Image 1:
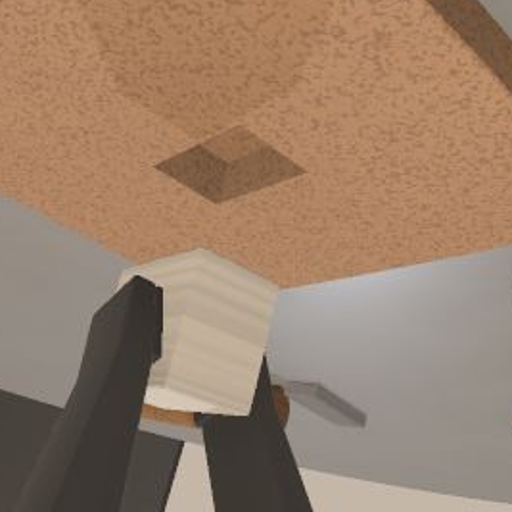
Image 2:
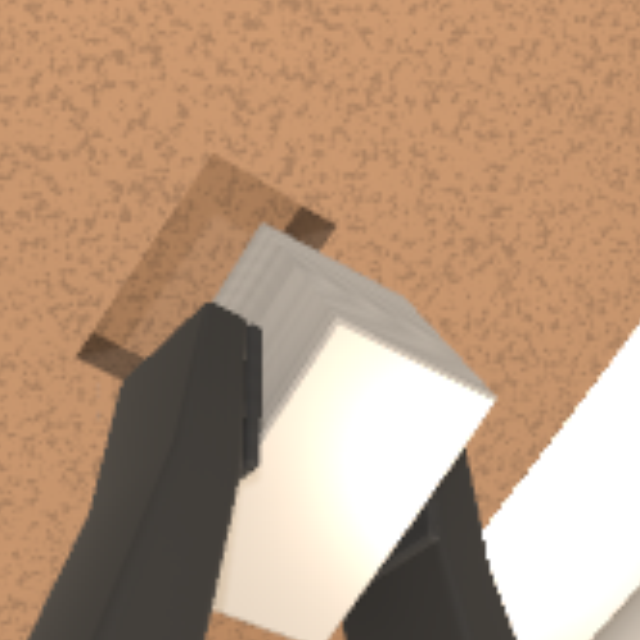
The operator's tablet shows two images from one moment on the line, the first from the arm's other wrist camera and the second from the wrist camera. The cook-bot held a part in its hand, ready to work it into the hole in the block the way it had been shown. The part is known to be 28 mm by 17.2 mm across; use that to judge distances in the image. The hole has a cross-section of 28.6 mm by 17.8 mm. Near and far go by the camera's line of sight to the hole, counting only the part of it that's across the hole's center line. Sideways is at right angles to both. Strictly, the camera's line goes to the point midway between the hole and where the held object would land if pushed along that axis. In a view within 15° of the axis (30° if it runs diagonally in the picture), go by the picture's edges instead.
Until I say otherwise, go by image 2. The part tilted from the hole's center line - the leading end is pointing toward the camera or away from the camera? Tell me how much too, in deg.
2° away
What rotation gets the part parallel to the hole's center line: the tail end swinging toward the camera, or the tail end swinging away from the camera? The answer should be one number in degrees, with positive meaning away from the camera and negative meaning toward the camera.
2
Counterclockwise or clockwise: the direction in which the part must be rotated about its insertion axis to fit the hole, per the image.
clockwise
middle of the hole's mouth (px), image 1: [226, 168]
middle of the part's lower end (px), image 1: [197, 275]
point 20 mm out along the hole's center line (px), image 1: [201, 259]
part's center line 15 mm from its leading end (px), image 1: [176, 351]
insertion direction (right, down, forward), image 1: [0.28, -0.87, 0.41]
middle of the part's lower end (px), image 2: [258, 376]
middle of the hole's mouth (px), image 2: [206, 291]
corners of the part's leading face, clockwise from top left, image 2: [261, 220], [402, 295], [256, 516], [113, 456]
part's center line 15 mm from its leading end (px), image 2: [300, 447]
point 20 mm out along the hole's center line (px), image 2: [250, 371]
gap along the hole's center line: 22.9 mm
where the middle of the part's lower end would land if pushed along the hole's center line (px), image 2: [206, 283]
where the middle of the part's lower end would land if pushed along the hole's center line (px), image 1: [226, 171]
